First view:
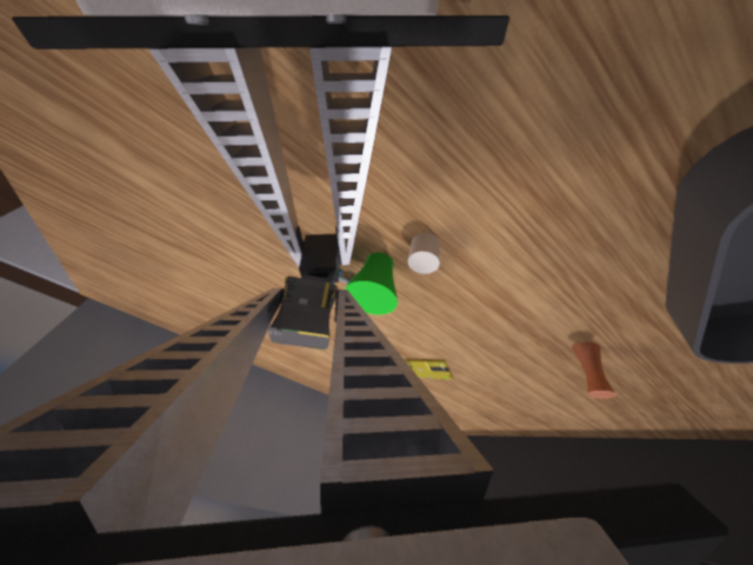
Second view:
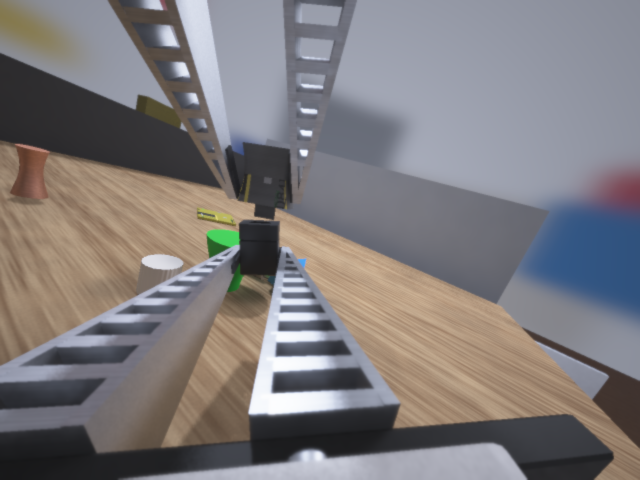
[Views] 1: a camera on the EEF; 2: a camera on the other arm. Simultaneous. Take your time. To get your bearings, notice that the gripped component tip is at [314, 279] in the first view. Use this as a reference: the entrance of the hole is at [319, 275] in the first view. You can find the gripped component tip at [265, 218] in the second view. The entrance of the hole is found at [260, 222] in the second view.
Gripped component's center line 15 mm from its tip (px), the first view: [307, 307]
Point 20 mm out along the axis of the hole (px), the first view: [315, 312]
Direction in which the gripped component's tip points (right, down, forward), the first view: [0.04, -0.80, 0.60]
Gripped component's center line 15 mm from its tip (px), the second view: [269, 184]
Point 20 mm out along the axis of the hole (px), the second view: [260, 176]
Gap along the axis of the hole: 2.1 mm
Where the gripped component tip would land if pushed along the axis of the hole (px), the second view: [265, 222]
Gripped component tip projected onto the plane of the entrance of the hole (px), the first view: [314, 275]
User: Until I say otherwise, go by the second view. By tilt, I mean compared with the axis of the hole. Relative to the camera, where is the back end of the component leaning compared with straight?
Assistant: Away from the camera
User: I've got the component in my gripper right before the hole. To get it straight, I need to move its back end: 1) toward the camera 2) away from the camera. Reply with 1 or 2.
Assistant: 1
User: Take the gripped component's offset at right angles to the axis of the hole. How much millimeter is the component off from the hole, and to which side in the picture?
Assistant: 2.0 mm to the right
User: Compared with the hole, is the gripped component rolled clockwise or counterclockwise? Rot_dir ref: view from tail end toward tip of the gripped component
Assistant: Clockwise
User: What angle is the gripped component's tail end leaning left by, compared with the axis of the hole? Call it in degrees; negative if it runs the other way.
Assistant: -6.3
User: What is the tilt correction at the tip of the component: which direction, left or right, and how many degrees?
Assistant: Right, 6.3°
